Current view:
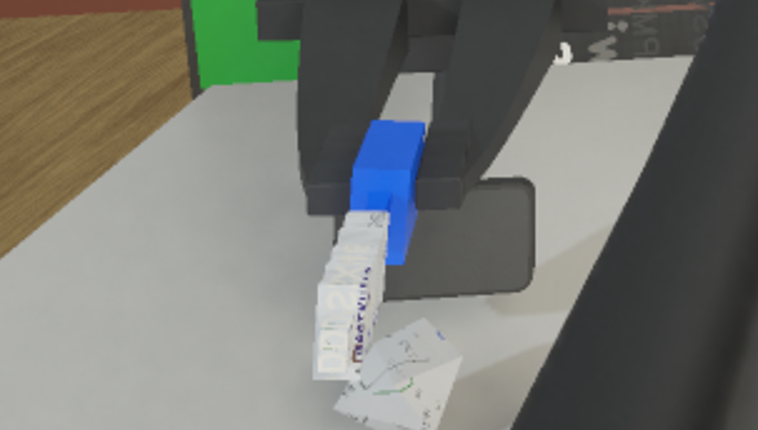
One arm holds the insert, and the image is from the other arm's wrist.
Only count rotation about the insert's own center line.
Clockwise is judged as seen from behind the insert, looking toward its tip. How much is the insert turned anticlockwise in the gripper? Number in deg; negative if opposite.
6

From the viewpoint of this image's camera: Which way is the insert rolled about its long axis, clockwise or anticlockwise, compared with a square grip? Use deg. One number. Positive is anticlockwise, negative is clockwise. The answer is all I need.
-6
